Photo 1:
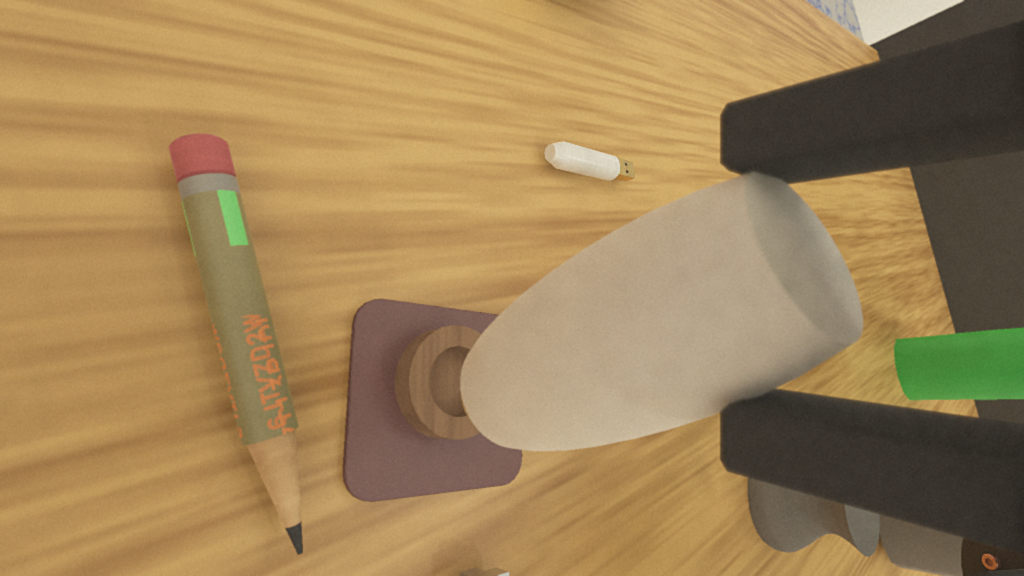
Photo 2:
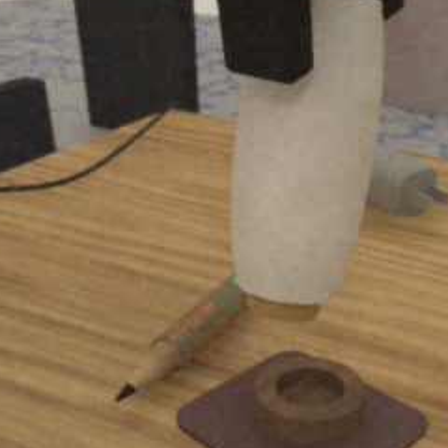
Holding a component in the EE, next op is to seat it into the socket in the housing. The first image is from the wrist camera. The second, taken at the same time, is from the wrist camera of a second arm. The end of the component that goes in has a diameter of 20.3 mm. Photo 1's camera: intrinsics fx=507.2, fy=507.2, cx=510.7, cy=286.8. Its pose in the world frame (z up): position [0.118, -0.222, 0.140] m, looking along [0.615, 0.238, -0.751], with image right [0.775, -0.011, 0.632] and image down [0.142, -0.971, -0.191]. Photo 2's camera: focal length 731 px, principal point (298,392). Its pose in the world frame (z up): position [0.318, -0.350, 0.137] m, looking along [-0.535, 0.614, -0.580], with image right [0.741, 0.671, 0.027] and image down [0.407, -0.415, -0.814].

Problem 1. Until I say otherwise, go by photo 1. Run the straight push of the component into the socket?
Not yet. Tilt the component's back end 13° down in the image and 2° farther from the camera, pivoting on its tip. Move the component 4.9 mm up in the image and 6.9 mm farther from the camera. Then push it straight in.
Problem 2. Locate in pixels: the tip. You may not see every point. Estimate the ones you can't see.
(494,397)
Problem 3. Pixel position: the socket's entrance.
(459,381)
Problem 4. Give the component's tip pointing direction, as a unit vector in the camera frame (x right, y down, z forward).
[-0.57, 0.41, 0.71]
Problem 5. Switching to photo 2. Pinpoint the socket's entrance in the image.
(310,386)
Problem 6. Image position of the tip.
(283,310)
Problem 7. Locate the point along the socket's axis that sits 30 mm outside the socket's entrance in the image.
(314,297)
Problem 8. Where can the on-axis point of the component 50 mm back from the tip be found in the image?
(308,122)
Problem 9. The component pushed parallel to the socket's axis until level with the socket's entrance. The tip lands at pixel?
(281,385)
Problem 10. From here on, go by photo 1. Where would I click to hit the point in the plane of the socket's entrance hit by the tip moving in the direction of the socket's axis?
(440,399)
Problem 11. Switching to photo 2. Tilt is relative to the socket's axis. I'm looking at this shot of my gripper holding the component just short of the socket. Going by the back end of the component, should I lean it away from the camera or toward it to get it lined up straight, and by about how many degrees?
Toward the camera, 12°
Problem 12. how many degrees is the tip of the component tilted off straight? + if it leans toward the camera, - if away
+12°
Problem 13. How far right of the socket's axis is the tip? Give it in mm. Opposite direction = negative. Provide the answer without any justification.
-8.5
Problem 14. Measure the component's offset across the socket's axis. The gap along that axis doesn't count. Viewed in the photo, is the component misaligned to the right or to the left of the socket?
Left
